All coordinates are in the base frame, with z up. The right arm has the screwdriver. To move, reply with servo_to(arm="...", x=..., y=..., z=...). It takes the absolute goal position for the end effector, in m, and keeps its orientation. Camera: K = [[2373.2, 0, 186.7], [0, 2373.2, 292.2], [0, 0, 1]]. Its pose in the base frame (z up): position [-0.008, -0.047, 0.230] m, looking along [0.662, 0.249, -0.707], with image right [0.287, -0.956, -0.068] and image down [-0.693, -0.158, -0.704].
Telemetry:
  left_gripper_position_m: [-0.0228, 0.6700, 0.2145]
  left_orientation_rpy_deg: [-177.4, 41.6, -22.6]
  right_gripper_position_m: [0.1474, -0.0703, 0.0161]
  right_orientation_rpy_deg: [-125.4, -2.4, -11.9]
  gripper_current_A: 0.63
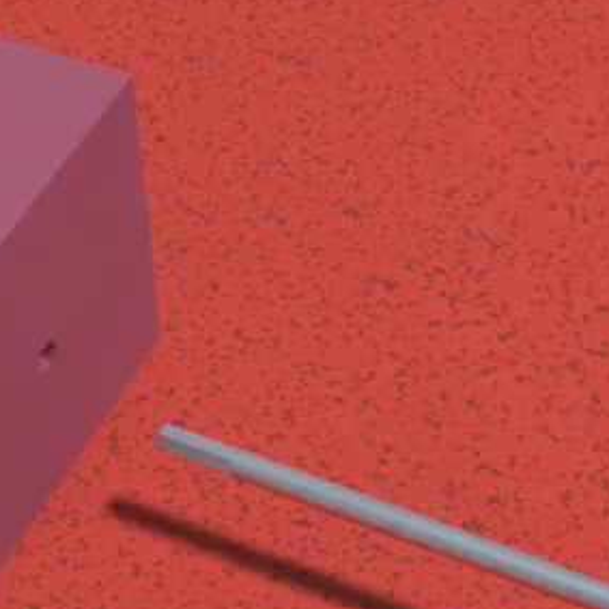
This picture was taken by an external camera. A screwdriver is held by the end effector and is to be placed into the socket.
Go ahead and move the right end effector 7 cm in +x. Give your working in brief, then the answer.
Now at [0.1474, -0.0703, 0.0161]
Move by [0.0700, 0.0000, 0.0000]
x: 0.1474 + 0.0700 = 0.2174
y: -0.0703 + 0.0000 = -0.0703
z: 0.0161 + 0.0000 = 0.0161
Answer: servo_to(arm="right", x=0.2174, y=-0.0703, z=0.0161)
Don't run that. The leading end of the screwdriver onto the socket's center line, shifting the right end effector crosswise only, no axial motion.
servo_to(arm="right", x=0.1474, y=-0.0703, z=0.0236)
